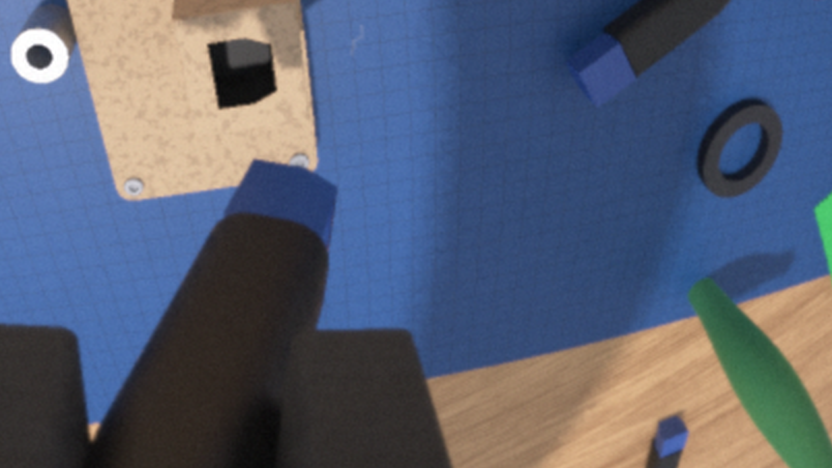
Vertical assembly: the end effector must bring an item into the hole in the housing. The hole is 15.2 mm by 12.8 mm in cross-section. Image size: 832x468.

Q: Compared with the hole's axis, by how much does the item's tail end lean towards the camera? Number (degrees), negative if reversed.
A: 8

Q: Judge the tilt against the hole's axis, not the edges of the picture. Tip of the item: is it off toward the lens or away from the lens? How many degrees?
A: Away from the lens, 8°

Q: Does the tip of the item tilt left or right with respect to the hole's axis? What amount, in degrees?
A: 17° right

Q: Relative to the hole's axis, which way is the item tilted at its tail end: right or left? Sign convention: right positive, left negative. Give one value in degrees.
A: -17

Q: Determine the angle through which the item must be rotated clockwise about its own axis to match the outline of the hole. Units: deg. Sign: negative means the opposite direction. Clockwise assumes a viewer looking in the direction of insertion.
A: -11

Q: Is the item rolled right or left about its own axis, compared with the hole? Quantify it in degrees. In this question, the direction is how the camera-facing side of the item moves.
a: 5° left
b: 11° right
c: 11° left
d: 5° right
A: b
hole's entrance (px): (243, 72)
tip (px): (291, 209)
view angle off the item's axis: 32°
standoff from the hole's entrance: 49.2 mm
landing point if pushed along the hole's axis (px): (264, 72)
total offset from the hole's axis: 4.2 mm
